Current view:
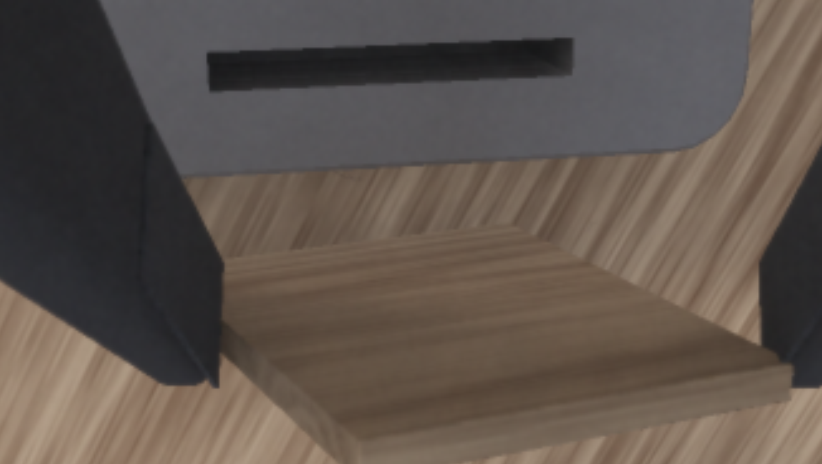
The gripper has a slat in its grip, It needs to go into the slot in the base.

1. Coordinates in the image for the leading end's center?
[343, 259]
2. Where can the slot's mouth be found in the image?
[394, 64]
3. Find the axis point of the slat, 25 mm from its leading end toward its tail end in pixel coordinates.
[418, 308]
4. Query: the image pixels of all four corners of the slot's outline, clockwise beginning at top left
[206, 52], [573, 37], [572, 75], [209, 92]
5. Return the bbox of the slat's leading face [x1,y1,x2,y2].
[162, 222, 507, 299]
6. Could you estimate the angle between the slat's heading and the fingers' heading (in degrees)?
43
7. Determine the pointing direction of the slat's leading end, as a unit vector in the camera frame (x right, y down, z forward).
[-0.41, -0.37, 0.83]
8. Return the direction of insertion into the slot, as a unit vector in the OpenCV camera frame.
[-0.18, -0.39, 0.90]
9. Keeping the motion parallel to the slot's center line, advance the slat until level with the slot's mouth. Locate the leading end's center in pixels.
[330, 237]
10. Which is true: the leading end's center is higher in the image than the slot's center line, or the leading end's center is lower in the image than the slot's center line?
lower
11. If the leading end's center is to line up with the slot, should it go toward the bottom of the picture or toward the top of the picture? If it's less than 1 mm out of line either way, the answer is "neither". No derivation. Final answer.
up
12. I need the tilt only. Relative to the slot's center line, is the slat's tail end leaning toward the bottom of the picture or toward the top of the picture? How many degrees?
1° down
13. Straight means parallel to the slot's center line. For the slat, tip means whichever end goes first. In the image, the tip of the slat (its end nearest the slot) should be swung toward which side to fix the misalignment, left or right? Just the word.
right
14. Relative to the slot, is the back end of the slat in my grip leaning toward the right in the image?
Yes
